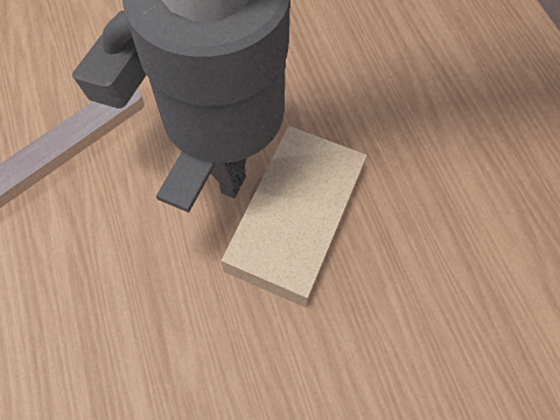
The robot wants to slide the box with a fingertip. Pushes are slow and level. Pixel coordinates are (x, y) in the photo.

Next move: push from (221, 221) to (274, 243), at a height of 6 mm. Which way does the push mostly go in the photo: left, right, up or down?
right

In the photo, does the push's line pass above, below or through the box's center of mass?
Below it

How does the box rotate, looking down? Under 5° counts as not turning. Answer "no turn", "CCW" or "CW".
CCW
